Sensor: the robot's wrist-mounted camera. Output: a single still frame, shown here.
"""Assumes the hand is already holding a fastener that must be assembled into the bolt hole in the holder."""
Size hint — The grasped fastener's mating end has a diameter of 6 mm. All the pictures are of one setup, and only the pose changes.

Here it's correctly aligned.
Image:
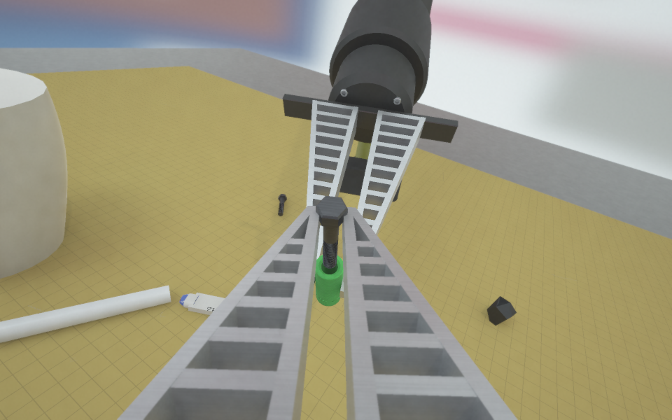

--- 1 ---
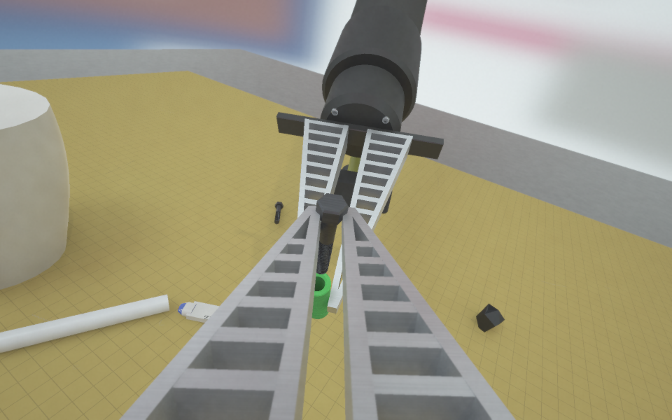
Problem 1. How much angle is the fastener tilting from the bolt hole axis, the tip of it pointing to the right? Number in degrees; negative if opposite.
-6
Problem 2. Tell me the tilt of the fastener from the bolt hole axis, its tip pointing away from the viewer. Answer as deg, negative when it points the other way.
-7
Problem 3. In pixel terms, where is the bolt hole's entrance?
[317, 282]

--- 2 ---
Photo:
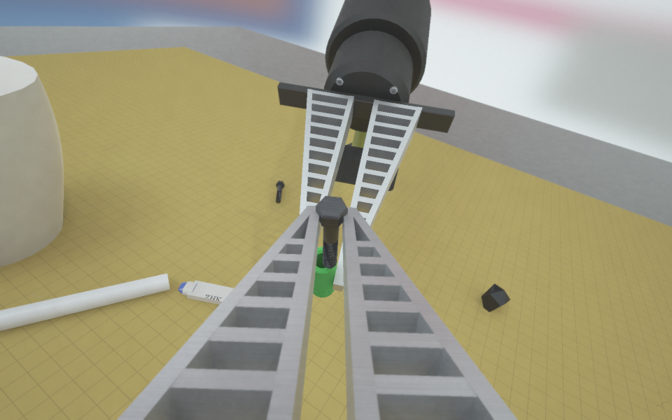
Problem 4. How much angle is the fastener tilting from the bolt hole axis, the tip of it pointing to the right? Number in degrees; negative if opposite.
0
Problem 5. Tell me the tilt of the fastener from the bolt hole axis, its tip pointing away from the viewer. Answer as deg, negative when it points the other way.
-3
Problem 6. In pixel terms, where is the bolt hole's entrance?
[322, 259]

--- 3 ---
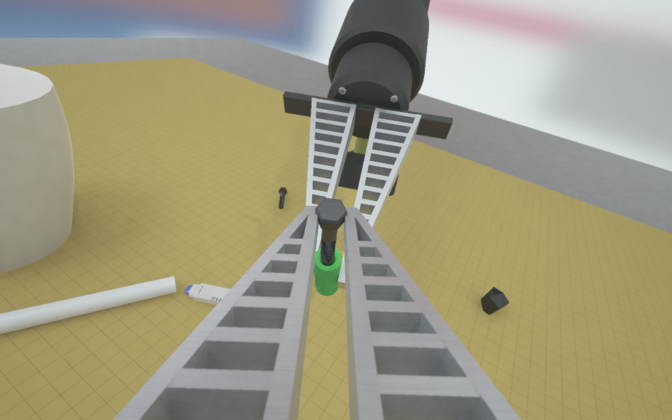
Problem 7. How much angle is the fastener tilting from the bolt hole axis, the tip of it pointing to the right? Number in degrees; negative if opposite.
-2
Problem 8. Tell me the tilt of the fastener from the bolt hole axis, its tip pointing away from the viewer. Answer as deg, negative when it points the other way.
4
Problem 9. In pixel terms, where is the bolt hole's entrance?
[327, 257]

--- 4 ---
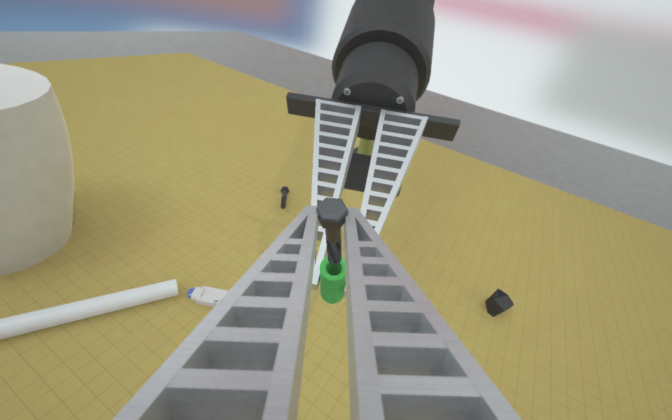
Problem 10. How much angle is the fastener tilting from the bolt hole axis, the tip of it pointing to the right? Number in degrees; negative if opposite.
3
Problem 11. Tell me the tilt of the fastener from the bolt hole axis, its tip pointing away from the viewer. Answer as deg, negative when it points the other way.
2
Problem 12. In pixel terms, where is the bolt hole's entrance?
[334, 266]

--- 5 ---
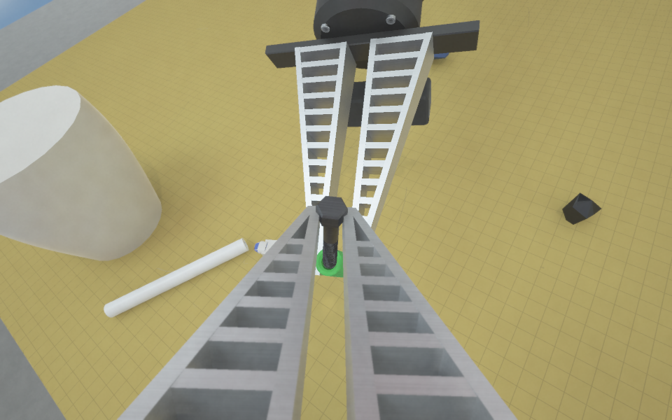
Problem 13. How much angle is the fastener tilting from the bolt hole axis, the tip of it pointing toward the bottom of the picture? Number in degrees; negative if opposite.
28
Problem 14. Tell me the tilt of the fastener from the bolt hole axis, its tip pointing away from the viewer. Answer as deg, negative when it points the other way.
15
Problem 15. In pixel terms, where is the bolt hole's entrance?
[328, 261]

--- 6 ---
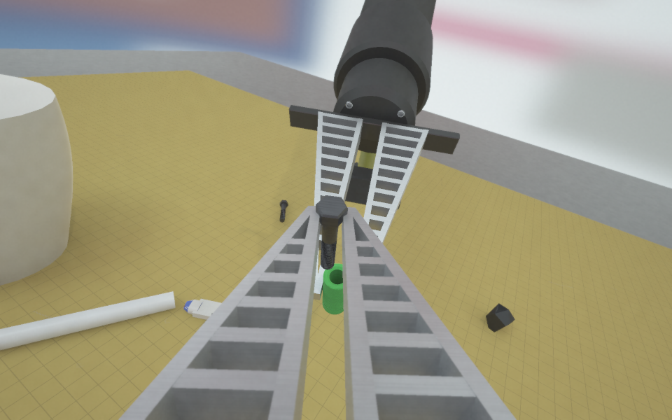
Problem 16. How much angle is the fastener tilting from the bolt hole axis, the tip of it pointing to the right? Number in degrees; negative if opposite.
-1
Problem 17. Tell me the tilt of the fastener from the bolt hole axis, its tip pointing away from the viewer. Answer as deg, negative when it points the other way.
-1
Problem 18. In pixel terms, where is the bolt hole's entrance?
[337, 275]
